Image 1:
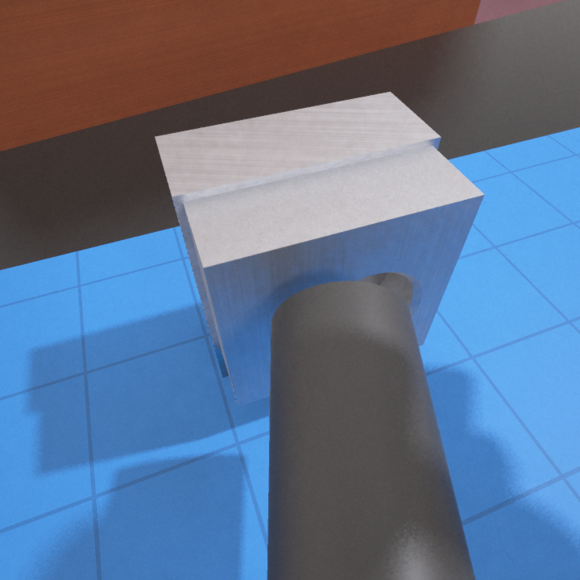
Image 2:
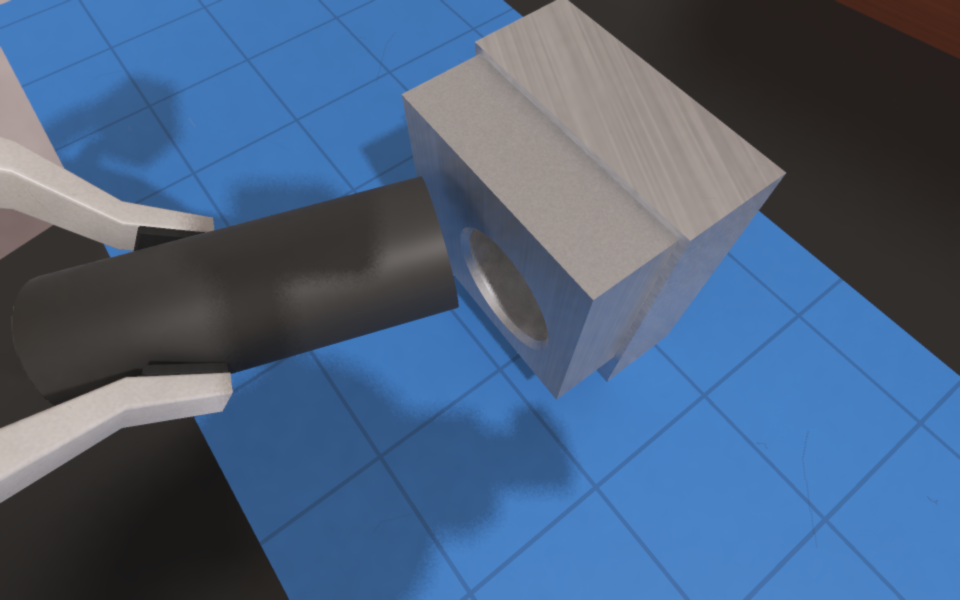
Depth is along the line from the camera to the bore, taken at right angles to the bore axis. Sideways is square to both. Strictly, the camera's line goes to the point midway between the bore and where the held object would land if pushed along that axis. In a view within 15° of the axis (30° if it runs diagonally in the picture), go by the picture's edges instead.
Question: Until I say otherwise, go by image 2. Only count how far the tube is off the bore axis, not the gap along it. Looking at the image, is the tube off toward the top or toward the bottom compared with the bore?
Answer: It's off toward the top of the image.

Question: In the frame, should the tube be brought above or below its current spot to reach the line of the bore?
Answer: Below

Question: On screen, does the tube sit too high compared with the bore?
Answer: Yes

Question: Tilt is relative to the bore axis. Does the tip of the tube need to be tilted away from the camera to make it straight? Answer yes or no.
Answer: yes

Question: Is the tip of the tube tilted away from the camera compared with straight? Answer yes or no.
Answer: no

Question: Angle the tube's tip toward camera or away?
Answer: away

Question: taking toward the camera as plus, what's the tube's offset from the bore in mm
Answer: +10.3 mm

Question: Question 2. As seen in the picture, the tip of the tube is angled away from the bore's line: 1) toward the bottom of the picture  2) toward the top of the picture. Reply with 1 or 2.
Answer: 1

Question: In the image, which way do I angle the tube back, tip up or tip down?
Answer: Tip up

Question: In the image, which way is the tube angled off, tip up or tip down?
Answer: Tip down
